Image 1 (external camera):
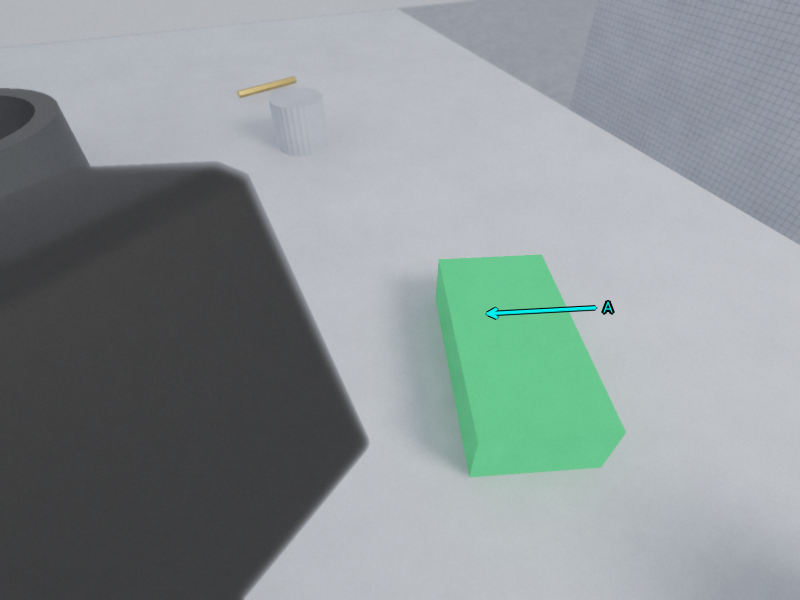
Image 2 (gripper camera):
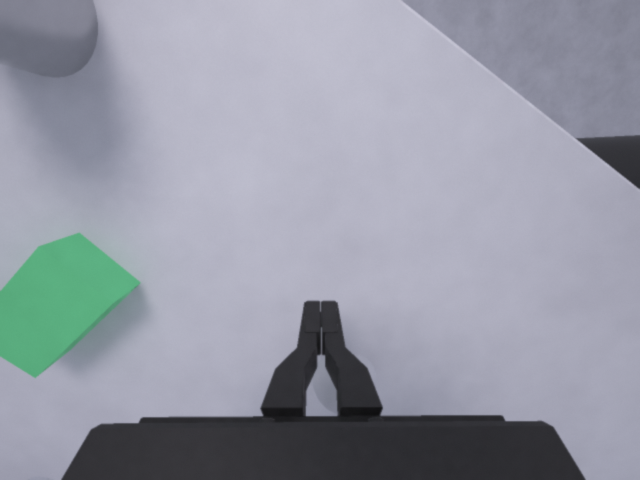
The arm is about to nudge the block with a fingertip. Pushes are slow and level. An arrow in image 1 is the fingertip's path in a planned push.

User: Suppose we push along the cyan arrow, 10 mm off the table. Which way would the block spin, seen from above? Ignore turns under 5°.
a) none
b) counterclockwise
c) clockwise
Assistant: b
